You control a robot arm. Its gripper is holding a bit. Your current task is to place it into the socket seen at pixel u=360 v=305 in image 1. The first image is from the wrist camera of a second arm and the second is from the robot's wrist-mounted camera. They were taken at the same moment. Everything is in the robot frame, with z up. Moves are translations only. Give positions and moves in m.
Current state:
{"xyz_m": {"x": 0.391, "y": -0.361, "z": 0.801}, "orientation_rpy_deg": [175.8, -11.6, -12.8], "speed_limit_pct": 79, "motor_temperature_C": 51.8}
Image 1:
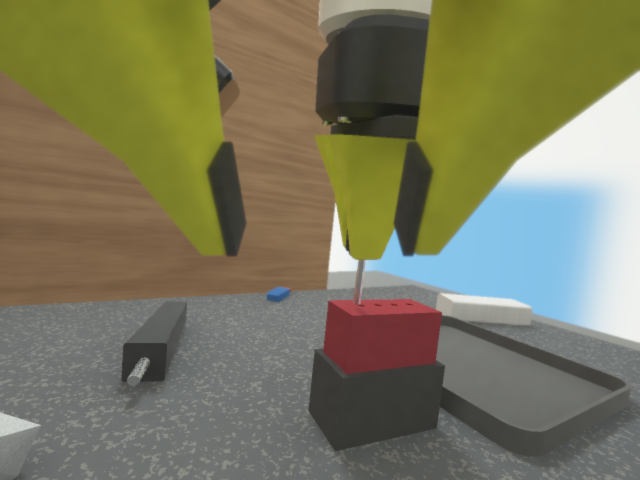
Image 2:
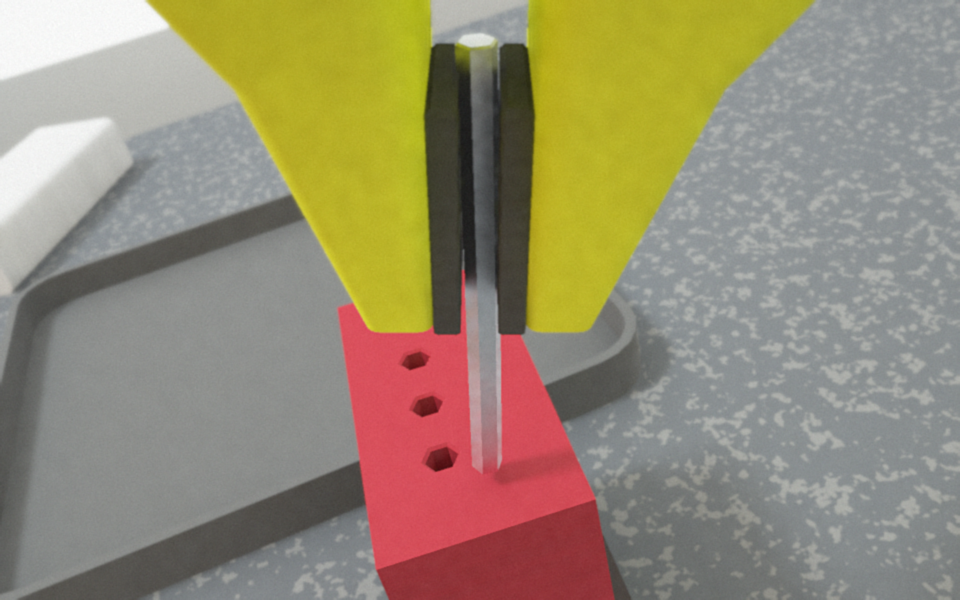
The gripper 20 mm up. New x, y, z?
{"x": 0.391, "y": -0.361, "z": 0.821}
